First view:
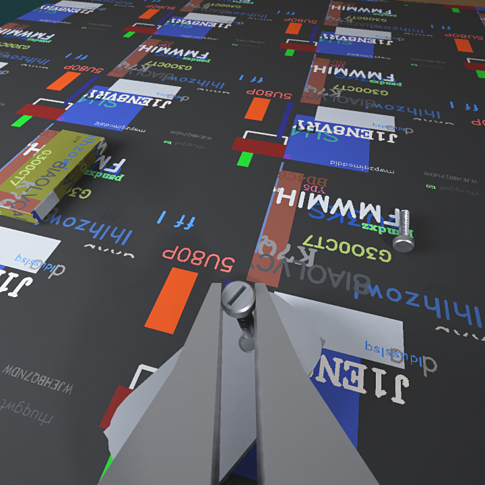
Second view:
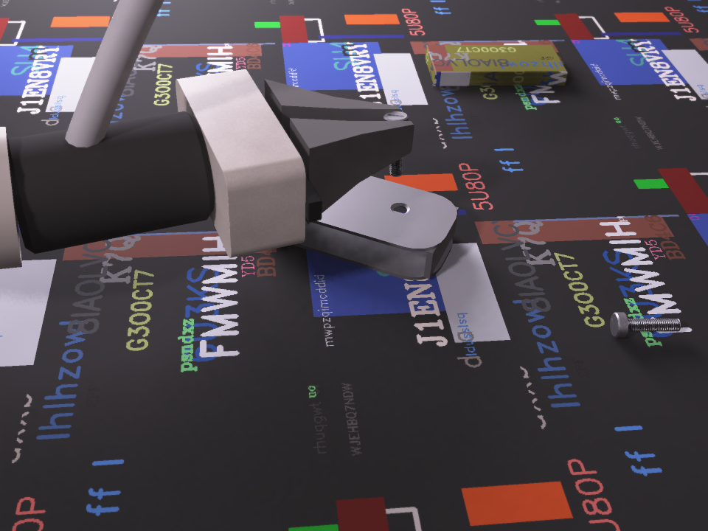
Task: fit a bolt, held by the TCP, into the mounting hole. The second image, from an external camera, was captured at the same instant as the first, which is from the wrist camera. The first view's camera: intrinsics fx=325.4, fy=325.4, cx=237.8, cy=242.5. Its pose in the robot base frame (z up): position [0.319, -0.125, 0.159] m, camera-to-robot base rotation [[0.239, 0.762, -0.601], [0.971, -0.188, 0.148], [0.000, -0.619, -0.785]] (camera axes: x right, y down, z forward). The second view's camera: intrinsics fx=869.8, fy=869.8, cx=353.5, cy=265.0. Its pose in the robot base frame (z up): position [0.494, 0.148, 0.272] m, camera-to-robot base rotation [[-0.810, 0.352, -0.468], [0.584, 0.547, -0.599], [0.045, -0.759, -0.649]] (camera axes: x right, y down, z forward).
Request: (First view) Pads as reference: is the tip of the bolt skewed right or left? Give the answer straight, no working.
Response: right

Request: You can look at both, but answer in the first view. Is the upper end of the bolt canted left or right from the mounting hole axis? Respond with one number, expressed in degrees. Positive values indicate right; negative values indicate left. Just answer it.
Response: -10

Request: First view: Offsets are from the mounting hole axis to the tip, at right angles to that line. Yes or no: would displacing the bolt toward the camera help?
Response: No

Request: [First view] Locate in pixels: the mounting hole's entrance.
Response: (249, 342)

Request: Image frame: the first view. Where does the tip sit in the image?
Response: (250, 331)

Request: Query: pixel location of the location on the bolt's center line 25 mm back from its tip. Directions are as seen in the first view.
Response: (239, 301)

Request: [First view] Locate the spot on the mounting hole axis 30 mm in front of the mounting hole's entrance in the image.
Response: (251, 311)

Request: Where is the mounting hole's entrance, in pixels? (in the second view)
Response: (400, 208)

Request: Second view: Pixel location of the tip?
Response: (396, 174)

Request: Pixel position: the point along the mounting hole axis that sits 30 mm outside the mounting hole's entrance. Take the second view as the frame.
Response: (405, 156)

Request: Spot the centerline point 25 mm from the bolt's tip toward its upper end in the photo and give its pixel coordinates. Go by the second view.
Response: (395, 124)

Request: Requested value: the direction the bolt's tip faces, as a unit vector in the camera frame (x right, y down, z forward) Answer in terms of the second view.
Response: [0.03, 0.85, 0.53]

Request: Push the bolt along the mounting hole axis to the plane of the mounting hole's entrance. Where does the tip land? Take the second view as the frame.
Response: (392, 209)

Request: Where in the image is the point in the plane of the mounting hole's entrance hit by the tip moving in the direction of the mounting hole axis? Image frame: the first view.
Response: (248, 351)
